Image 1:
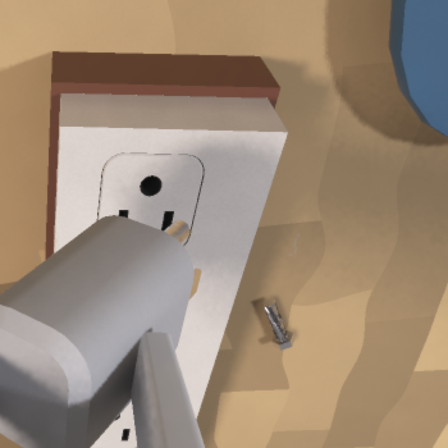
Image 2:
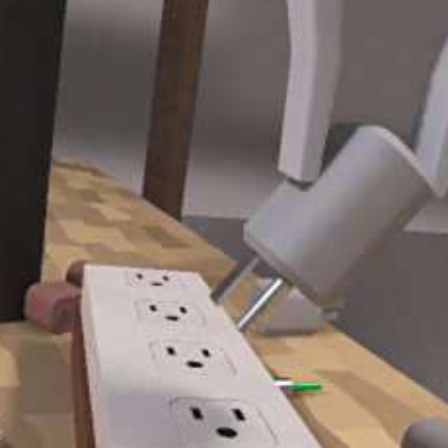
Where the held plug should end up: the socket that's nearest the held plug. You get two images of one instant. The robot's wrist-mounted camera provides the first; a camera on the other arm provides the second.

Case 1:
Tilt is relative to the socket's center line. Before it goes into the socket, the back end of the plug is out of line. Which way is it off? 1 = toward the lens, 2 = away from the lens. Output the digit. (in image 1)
1
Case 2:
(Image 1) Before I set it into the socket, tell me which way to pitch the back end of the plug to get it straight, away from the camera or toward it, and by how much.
Away from the camera by 13°
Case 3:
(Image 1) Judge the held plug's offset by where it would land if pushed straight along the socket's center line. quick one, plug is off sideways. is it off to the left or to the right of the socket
to the right
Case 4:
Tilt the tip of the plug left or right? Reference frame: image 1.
Left
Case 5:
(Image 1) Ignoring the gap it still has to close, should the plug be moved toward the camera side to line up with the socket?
No
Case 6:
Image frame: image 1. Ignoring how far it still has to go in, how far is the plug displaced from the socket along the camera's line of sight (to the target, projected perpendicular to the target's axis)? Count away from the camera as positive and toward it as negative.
-4.8 mm
